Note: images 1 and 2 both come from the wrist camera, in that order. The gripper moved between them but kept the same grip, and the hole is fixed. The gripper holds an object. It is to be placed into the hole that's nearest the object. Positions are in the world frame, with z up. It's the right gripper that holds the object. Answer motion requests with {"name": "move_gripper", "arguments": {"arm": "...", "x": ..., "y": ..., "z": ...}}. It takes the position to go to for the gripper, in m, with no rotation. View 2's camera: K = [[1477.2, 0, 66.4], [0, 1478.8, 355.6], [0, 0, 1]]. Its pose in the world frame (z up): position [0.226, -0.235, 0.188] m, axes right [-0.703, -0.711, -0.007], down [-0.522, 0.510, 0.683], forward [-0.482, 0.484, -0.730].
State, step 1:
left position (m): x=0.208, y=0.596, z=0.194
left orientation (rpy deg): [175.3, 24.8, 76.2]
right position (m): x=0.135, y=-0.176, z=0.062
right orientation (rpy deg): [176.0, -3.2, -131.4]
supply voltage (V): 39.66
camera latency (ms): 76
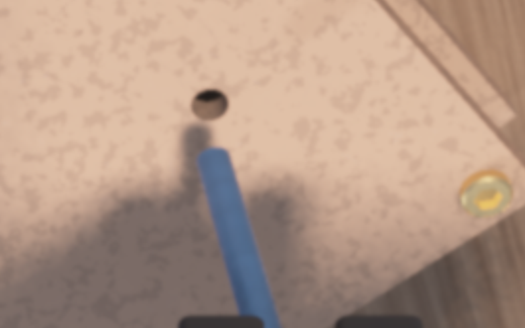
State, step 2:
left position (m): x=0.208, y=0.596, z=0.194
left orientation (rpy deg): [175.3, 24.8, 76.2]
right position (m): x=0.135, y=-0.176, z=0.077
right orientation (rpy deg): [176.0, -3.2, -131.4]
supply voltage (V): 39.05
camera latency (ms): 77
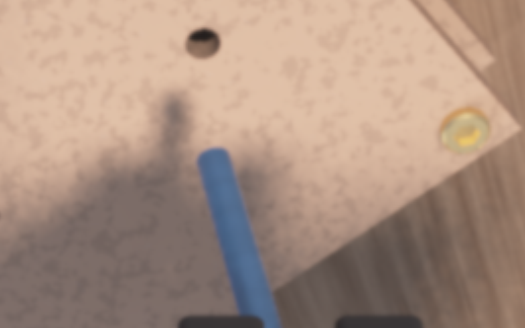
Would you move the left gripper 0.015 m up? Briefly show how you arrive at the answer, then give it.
Now at x=0.208, y=0.596, z=0.194
Move by x=0.000, y=0.000, z=0.015
x: 0.208 + 0.000 = 0.208
y: 0.596 + 0.000 = 0.596
z: 0.194 + 0.015 = 0.209
So: {"name": "move_gripper", "arguments": {"arm": "left", "x": 0.208, "y": 0.596, "z": 0.209}}
